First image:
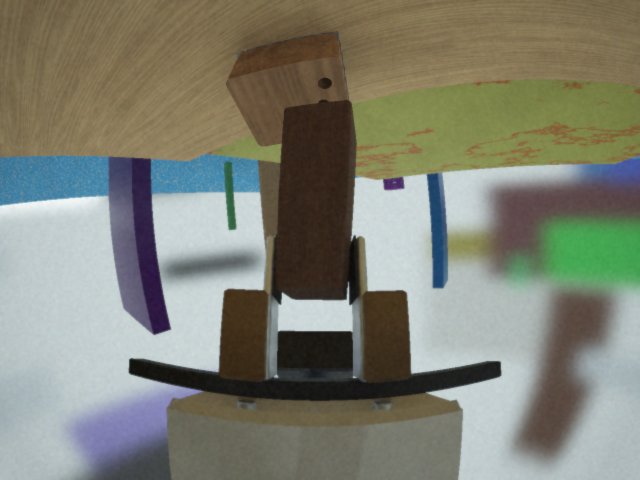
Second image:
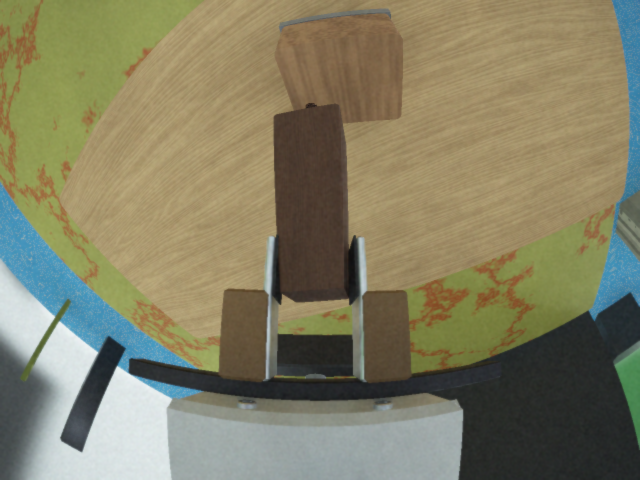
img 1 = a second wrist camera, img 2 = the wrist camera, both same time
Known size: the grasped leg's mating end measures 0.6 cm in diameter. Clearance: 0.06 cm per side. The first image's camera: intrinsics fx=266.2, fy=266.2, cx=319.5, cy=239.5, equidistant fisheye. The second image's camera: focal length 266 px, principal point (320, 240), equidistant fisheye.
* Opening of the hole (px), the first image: (324, 83)
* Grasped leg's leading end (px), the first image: (323, 103)
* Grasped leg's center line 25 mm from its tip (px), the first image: (322, 137)
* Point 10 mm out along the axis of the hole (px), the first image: (325, 94)
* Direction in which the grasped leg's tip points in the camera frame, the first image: [0.04, -0.92, 0.39]
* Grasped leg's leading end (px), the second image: (311, 107)
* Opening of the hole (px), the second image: (311, 107)
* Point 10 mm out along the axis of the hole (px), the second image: (310, 119)
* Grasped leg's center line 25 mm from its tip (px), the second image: (312, 141)
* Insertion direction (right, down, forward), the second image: [0.00, -0.92, 0.40]
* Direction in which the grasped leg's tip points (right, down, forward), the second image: [-0.04, -0.92, 0.40]
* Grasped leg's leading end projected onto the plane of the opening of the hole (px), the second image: (311, 98)
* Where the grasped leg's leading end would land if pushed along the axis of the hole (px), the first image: (323, 94)
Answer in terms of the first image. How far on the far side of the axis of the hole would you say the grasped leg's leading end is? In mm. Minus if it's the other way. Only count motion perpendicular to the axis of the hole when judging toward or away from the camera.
7
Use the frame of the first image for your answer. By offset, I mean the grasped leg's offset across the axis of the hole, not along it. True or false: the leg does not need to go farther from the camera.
True
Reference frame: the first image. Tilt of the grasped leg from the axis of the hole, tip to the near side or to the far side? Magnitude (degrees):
0 deg
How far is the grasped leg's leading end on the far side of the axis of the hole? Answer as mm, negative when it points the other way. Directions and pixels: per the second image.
-7
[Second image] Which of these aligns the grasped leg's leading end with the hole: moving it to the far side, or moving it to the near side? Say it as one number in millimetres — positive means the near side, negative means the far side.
-7
